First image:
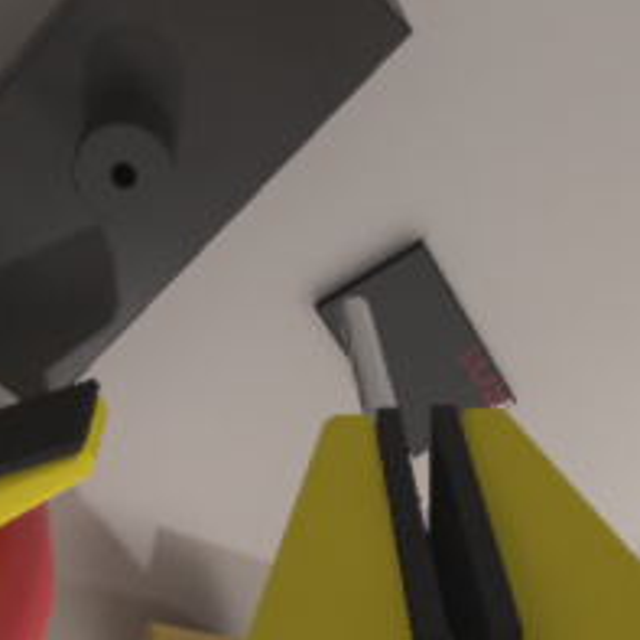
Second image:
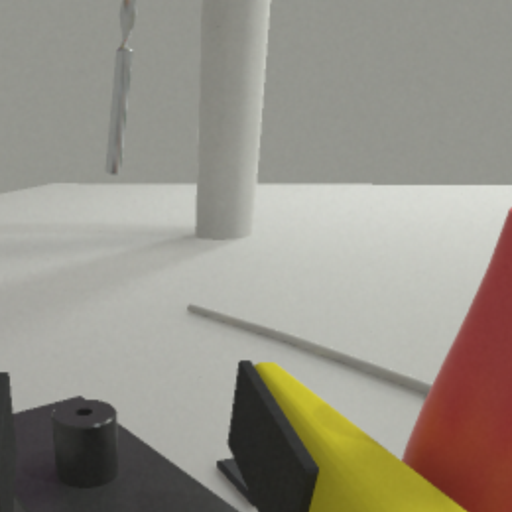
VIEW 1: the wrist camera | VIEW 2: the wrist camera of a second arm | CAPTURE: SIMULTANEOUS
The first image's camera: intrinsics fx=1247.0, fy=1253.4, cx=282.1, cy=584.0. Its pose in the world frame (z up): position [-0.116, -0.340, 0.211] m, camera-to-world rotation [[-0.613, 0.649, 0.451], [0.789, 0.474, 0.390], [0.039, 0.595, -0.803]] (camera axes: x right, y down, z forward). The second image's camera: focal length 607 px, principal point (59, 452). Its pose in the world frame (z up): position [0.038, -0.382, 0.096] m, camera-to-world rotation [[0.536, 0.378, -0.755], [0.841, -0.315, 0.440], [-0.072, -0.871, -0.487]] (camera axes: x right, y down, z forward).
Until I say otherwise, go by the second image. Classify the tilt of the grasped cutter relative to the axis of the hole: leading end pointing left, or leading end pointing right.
left
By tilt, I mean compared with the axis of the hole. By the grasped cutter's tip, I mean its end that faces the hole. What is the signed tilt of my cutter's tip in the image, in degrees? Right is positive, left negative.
-8°
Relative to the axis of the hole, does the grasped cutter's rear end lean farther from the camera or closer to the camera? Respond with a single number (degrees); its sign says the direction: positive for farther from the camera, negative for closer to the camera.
1
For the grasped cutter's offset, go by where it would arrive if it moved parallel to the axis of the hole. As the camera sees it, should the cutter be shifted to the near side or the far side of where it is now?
the near side
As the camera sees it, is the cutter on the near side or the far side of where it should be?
the far side
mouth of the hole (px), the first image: (123, 175)
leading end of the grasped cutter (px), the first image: (352, 309)
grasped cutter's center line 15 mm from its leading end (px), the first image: (373, 387)
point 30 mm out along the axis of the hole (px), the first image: (107, 260)
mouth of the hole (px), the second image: (83, 412)
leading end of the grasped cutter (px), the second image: (112, 173)
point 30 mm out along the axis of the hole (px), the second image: (75, 271)
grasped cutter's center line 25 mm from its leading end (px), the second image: (126, 35)
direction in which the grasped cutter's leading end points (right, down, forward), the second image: [-0.06, 0.88, 0.47]
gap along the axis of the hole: 44.3 mm
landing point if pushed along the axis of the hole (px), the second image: (117, 365)
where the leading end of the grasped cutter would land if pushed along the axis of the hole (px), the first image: (325, 174)
